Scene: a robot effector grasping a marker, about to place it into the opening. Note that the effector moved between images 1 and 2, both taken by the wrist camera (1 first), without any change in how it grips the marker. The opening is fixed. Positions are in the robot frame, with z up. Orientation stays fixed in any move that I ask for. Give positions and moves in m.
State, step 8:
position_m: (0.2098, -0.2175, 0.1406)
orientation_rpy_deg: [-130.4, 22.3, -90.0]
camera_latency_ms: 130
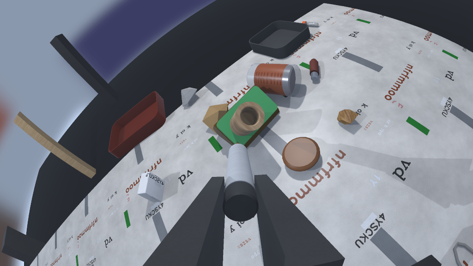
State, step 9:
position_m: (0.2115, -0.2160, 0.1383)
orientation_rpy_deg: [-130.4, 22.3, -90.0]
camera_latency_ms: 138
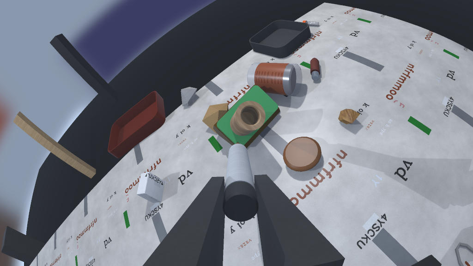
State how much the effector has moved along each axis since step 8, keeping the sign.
(0.0017, 0.0015, -0.0023)
